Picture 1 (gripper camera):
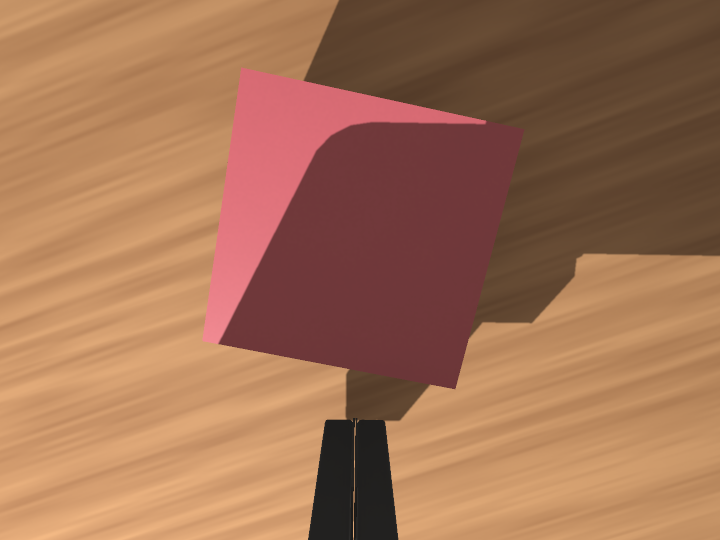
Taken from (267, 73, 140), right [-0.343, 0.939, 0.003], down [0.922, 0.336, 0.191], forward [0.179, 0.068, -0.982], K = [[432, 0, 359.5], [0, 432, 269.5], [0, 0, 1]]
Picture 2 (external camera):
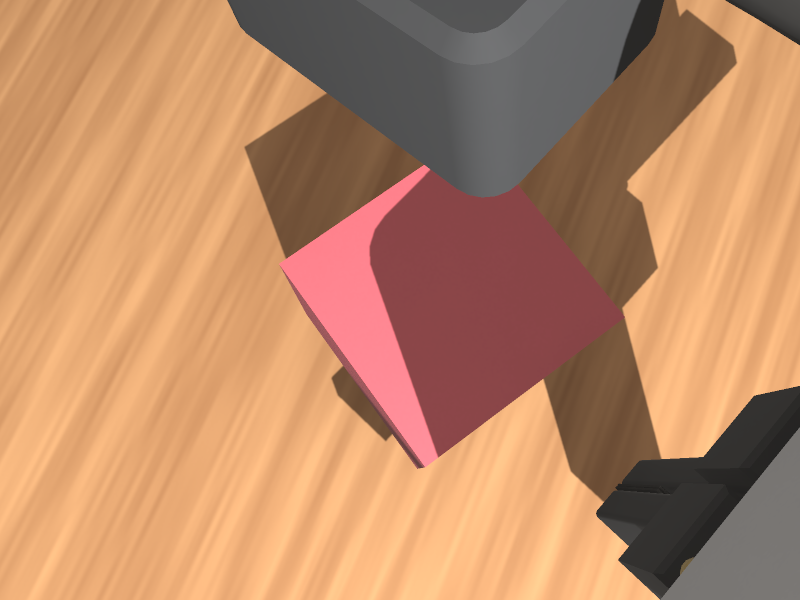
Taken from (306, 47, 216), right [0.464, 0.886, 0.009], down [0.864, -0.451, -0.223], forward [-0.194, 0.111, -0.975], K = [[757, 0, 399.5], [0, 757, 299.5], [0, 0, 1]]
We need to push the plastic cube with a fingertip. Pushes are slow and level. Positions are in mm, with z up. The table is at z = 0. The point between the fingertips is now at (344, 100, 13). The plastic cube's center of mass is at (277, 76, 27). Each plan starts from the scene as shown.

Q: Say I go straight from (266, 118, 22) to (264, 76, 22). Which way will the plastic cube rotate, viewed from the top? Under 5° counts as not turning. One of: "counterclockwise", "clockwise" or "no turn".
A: counterclockwise

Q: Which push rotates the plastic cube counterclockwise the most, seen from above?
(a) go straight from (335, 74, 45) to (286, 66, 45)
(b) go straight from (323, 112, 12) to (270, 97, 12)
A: (b)

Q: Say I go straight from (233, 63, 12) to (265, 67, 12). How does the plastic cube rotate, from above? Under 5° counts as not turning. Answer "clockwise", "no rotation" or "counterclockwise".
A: counterclockwise

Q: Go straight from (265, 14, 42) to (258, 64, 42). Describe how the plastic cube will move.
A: It slides, and turns clockwise by about 25° (seen from above).

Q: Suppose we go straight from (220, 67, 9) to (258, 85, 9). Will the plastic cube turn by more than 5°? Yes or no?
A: Yes
